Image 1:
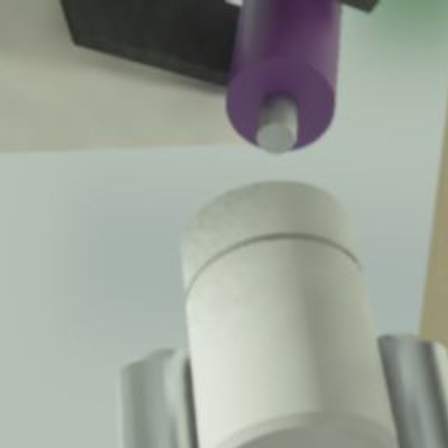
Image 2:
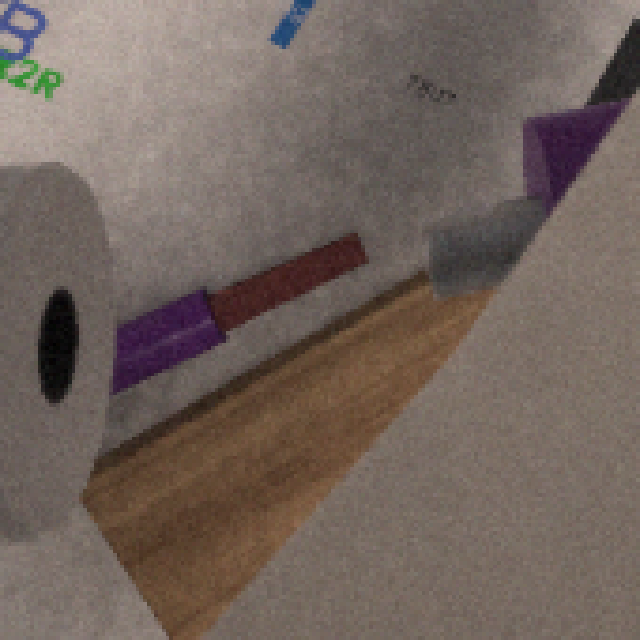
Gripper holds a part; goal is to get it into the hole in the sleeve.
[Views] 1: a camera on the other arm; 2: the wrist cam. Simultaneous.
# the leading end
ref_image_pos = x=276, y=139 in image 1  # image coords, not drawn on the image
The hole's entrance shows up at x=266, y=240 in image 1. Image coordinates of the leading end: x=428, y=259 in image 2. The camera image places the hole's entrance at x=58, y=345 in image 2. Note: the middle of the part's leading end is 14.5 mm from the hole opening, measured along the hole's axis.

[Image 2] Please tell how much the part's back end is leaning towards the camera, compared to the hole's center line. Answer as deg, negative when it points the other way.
-10

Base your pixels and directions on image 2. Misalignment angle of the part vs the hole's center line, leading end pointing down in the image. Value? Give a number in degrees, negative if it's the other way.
7

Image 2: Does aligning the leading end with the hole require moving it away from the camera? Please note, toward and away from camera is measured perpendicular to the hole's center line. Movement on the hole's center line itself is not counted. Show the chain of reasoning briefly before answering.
Image 2: leading end at x=428, y=259, hole at x=58, y=345
Image 1: leading end at x=276, y=139, hole at x=266, y=240
Let g be the gap along the axis, d the offset away from image 2's camera, and s the offset downward in image 2
s ≈ -2.2 mm
In image 2 it looks 14.5 mm out along the axis: 0.95 g + 0.31 d = 14.5
In image 1 it looks 2.4 mm across the axis (right is positive): 1.0 d - 0.06 s = 2.4
Solving: g = 14.5 mm, d = 2.3 mm
Answer: No
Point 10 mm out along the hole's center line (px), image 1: x=255, y=161
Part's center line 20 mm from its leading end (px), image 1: x=290, y=22
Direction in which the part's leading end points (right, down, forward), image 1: [-0.12, 0.81, -0.57]
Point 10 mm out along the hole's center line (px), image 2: x=312, y=320
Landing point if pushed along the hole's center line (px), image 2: x=79, y=291
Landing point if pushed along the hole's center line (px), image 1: x=294, y=251

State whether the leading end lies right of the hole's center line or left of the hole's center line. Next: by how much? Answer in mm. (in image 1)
Right, 2.3 mm

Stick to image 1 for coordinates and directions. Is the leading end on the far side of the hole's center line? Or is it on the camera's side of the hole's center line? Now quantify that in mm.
Far side, 2.1 mm

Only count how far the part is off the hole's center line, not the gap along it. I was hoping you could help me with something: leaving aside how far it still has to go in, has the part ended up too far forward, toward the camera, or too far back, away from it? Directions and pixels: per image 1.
back
